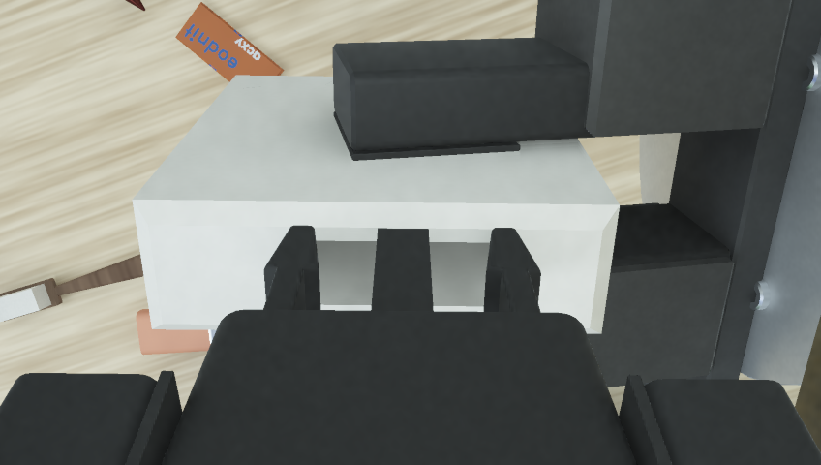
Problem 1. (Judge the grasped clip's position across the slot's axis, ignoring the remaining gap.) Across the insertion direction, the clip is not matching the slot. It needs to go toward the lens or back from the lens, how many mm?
Back from the lens, 2.6 mm.
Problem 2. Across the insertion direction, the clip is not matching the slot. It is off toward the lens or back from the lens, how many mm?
Toward the lens, 2.6 mm.
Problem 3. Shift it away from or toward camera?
Away
